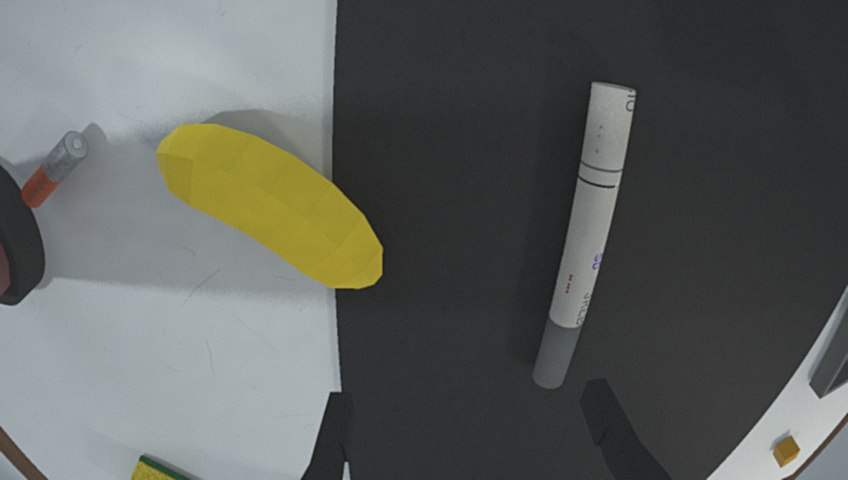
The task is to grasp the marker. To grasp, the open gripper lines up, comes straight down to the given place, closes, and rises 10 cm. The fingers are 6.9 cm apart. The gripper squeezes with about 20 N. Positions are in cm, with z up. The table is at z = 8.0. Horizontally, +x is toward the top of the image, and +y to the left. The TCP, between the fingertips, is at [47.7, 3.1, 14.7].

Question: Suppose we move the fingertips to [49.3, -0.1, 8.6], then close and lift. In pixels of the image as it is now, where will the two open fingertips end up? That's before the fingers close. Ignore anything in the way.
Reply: [450, 249] and [613, 245]

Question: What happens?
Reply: It's held firmly, and lifts cleanly.

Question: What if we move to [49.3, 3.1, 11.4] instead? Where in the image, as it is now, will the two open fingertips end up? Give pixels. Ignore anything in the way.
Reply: [359, 293] and [563, 287]

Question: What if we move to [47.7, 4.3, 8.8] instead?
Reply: [338, 287] and [508, 283]

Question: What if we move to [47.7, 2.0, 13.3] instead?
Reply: [390, 369] and [598, 357]

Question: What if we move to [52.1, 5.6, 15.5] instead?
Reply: [219, 299] and [533, 296]

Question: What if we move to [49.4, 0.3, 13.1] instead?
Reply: [447, 322] and [654, 309]

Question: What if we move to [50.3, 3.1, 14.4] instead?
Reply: [343, 329] and [602, 319]

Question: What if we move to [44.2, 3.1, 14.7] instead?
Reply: [365, 462] and [557, 451]
